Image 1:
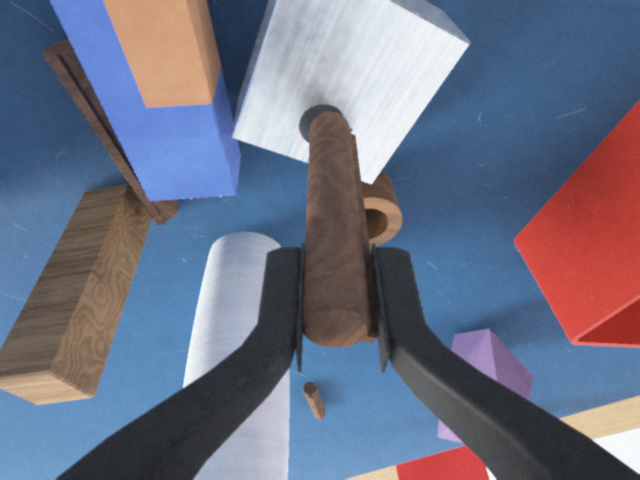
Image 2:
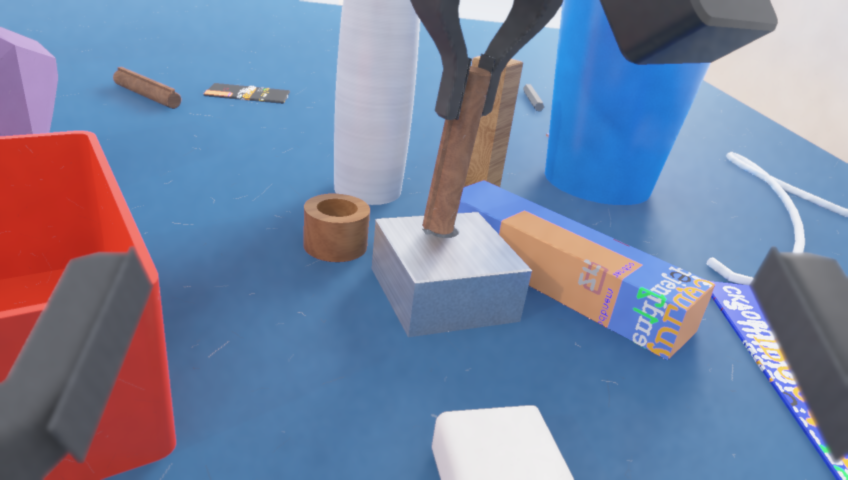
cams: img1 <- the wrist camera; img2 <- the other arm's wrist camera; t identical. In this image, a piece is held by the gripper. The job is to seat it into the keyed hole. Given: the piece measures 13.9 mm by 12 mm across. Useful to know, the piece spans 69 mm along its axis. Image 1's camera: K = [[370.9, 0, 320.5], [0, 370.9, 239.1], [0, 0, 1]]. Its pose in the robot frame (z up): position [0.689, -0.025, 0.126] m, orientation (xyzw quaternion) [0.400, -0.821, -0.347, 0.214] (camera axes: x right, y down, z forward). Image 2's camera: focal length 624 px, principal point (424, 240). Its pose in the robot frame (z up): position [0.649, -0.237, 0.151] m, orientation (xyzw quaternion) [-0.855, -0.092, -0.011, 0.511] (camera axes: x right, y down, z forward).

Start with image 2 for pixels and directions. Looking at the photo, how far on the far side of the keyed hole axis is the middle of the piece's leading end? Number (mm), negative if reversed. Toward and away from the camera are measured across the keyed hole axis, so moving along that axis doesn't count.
-1.4
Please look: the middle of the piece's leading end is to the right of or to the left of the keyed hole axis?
left
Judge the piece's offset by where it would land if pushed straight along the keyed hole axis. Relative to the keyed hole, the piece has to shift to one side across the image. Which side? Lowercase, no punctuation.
right
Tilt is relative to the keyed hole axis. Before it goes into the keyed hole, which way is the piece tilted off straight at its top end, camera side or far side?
Far side
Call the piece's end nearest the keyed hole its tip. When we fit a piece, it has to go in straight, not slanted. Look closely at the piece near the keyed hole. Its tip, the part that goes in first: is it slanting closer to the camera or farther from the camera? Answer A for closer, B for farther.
A
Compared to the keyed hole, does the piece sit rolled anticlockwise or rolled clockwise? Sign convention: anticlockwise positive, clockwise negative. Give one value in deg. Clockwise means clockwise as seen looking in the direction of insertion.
+2
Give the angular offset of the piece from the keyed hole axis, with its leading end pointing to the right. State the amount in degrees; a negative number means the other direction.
-5
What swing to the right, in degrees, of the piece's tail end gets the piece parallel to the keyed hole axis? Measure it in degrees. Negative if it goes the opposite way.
-5
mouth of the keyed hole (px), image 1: (322, 126)
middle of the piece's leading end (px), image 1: (329, 129)
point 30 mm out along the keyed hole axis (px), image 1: (331, 190)
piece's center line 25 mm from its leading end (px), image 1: (331, 178)
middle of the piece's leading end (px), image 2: (439, 228)
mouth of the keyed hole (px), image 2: (443, 230)
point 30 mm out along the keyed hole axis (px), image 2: (452, 166)
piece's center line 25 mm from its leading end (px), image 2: (451, 175)
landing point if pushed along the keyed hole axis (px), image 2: (439, 230)
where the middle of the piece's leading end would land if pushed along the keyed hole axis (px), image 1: (329, 126)
